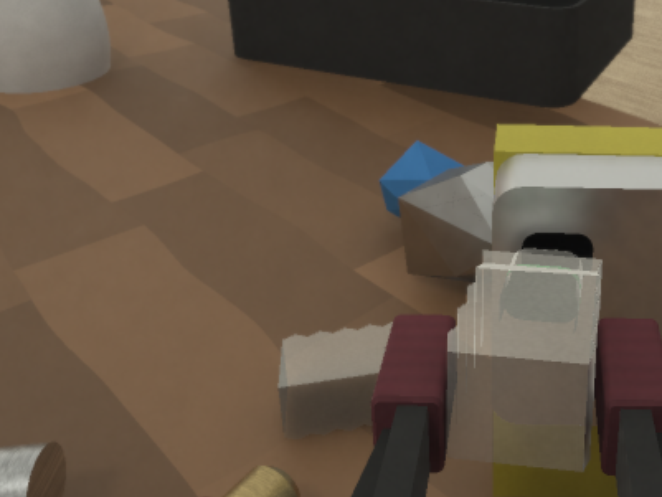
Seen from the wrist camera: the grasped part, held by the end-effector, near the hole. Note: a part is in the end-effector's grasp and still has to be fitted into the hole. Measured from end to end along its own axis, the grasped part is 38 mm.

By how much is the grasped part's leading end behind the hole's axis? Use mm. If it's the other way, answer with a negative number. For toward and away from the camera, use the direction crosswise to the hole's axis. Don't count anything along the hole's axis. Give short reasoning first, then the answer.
Leading end at [547, 272], hole at [557, 256]
Gap along the axis ≈ 4.0 mm
Pushed straight in, it lands at [546, 259]
Its miss has a component of 3.0 px away from the viewer
Scale that way ≈ 4.95 px/mm
Offset = 3.0 / 4.95 = 0.6 mm
Answer: 0.6

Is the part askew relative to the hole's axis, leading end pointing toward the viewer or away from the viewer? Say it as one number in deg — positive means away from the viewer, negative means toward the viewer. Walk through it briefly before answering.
Leading end at [547, 272]
30 mm back along its center line: [523, 376]
If it were straight, that would be at [549, 404]
The difference has a component of 26.5 px toward the viewer
At about 6.06 px/mm, that's 26.5 / 6.06 = 4.4 mm
Its tail end leans asin(4.4 / 30) = 8° that way, so its leading end points away from the viewer
Answer: 8

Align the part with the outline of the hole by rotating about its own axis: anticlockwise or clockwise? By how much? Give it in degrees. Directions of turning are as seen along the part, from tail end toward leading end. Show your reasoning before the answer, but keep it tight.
Across its leading end, its midline runs from [513, 270] to [580, 275]
Matched to the hole, that would run from [513, 270] to [580, 275]
So it's rolled about 0°
Answer: 0 deg

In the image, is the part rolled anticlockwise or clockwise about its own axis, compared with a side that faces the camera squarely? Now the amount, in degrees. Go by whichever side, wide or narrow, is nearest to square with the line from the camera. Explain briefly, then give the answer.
Across its leading end, its midline runs from [513, 270] to [580, 275]
Square to the camera, that would run from [514, 265] to [580, 280]
So it's rolled about 10° anticlockwise
Answer: Anticlockwise, 10 deg

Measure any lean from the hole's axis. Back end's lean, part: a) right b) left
b
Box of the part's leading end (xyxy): [513, 248, 581, 297]
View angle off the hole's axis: 33 deg
